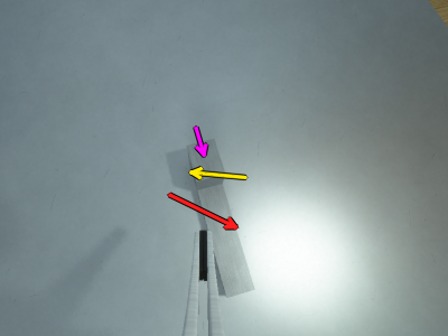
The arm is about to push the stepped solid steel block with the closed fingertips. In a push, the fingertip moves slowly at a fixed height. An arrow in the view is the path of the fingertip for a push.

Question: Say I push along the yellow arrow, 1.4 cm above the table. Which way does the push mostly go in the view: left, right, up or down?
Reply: left

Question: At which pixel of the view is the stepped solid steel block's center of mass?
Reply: (213, 198)

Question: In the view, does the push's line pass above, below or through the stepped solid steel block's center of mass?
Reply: Above it

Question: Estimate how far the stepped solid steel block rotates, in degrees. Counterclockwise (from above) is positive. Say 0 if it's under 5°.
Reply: 26
